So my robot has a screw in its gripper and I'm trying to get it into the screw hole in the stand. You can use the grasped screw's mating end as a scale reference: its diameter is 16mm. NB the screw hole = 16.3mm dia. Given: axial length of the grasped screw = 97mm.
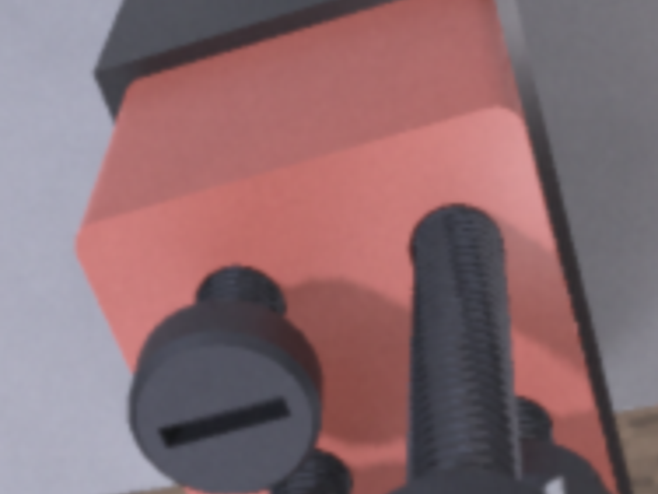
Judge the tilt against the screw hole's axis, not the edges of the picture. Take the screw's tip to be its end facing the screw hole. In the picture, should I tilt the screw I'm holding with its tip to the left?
Yes

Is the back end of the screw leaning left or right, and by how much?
Left, 3°

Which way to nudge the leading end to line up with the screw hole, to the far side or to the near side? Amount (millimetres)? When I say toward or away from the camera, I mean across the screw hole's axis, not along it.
0.6 mm to the far side

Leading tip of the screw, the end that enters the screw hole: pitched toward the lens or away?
Toward the lens
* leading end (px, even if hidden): (458, 245)
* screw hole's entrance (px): (455, 247)
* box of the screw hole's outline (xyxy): [408, 203, 502, 290]
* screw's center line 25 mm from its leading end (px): (460, 320)
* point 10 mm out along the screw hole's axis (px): (458, 274)
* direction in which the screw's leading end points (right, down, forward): [0.02, -0.63, 0.77]
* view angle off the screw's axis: 28°
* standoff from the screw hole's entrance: 0.5 mm
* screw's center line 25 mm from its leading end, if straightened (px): (467, 316)
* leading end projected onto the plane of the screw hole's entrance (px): (458, 244)
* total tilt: 3°
